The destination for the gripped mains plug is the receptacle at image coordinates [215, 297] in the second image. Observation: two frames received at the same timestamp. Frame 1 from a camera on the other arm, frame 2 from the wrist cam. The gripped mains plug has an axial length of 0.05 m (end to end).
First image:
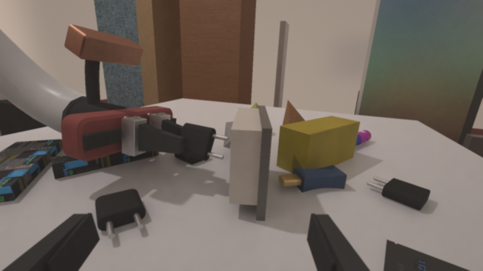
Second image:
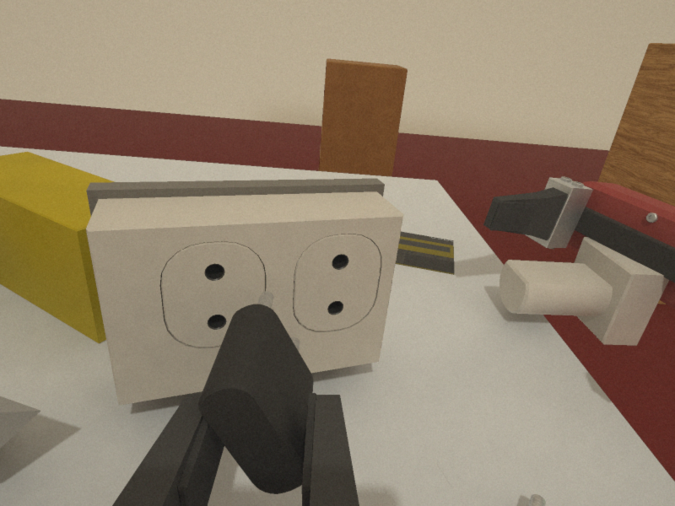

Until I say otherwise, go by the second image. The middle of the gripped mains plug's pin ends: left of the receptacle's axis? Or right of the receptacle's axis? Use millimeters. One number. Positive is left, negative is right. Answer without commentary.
-18.1
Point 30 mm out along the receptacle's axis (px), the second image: (225, 359)
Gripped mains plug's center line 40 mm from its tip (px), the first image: (190, 140)
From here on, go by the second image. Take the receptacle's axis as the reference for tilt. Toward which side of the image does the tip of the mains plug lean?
Right
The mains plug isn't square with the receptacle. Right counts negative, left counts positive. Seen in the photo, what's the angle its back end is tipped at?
17.4°
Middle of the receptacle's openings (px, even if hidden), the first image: (235, 137)
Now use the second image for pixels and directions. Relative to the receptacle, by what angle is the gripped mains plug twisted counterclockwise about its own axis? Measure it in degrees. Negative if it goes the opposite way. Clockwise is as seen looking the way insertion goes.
+28.5
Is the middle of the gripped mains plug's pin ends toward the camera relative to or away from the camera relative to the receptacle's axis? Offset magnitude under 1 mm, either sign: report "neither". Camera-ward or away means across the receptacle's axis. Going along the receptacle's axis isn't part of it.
Away
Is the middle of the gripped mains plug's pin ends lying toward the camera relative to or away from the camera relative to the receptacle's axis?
Away
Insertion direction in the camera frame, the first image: [1.00, 0.05, -0.03]
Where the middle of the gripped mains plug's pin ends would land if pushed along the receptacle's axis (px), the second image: (275, 306)
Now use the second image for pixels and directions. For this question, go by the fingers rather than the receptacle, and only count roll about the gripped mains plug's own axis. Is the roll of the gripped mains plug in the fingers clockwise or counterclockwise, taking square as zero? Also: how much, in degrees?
Counterclockwise, 24.7 deg
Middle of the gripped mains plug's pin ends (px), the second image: (280, 319)
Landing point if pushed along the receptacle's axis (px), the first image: (233, 148)
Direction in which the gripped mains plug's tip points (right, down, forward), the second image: [-0.01, -0.39, 0.92]
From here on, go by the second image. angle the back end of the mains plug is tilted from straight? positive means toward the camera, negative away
+7.1°
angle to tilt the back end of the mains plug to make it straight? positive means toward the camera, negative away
-7.1°
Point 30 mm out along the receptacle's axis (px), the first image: (207, 135)
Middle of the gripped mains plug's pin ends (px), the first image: (225, 148)
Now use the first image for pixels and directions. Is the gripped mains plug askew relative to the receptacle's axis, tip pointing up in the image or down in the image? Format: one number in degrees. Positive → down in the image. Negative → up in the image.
+8.9
